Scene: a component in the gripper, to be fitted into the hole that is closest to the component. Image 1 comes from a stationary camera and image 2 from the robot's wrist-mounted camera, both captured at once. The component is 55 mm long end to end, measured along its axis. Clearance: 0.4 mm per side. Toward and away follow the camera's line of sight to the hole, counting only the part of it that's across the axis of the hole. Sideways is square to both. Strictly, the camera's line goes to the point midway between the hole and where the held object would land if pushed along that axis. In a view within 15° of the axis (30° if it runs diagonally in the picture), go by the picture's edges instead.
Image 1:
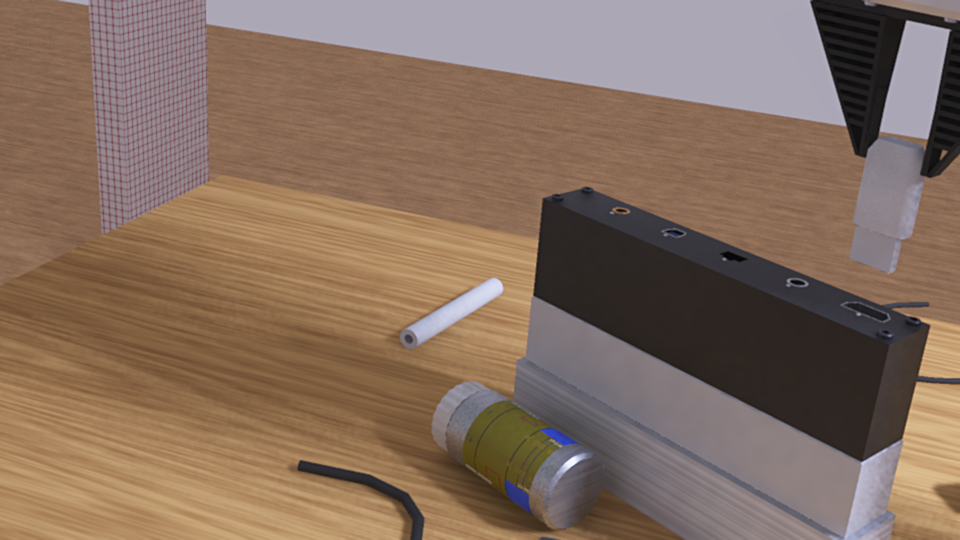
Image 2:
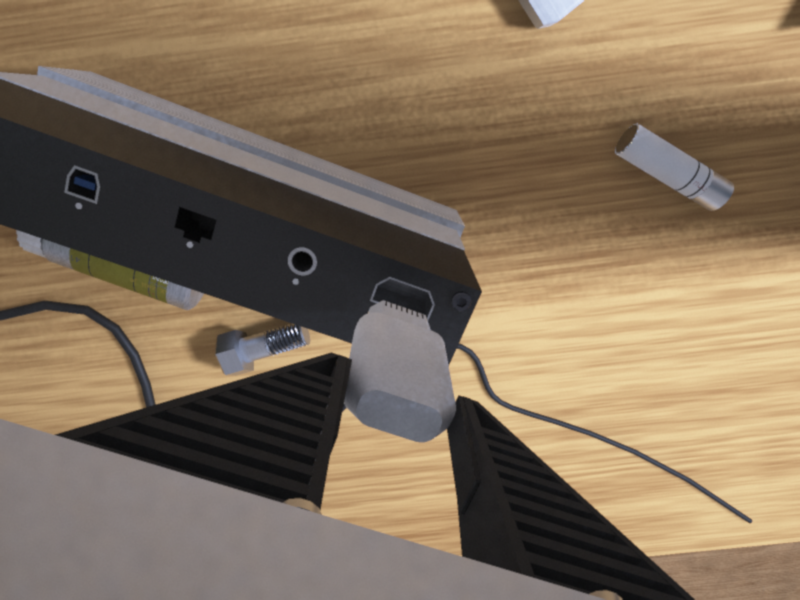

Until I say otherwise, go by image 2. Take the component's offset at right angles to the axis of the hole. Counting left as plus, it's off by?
2 mm

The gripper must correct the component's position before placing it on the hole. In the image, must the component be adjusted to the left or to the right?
To the right
